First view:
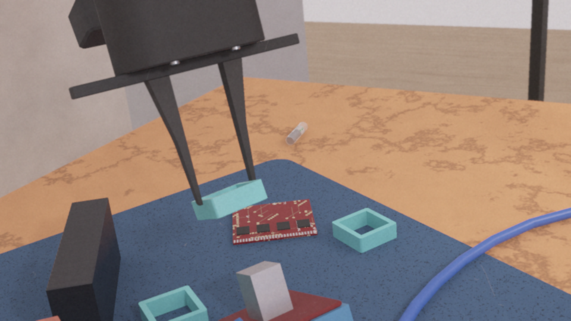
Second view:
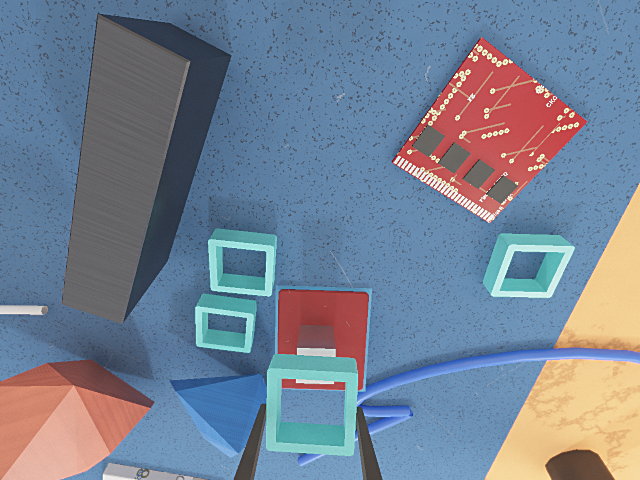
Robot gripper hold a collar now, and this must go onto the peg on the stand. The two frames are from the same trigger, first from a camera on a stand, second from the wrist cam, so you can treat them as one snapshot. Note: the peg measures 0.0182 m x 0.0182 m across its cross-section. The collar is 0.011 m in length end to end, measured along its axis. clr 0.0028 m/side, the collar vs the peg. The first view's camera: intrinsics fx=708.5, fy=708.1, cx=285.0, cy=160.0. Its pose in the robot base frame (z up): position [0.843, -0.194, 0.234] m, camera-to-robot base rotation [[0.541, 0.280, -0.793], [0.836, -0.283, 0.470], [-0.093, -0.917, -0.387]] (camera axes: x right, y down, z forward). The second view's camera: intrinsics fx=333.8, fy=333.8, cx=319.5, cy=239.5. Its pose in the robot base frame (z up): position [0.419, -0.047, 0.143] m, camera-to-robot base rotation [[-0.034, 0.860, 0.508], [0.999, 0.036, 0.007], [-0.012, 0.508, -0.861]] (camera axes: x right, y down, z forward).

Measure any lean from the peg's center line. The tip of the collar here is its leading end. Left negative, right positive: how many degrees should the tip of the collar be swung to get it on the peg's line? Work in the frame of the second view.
-2°
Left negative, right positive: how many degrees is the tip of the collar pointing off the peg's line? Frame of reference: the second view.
2°
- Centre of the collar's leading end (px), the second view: (313, 394)
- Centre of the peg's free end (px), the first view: (257, 268)
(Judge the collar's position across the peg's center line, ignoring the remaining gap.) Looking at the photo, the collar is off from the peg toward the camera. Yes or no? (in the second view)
Yes
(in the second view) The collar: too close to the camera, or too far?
Too close
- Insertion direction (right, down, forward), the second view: [0.00, -0.18, 0.98]
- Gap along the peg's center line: 33 mm
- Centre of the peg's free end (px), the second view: (315, 366)
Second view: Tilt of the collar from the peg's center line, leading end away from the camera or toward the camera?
Away
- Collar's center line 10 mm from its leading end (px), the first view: (225, 192)
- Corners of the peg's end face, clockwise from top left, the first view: (235, 272), (264, 261), (280, 263), (250, 275)
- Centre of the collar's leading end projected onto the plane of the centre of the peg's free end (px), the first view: (249, 267)
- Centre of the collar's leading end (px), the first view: (232, 209)
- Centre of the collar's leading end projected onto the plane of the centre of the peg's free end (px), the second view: (314, 350)
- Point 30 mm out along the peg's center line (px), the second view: (314, 408)
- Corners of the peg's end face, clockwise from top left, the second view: (296, 347), (335, 349), (333, 384), (296, 382)
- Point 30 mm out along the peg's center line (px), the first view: (241, 214)
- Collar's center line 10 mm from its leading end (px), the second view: (311, 411)
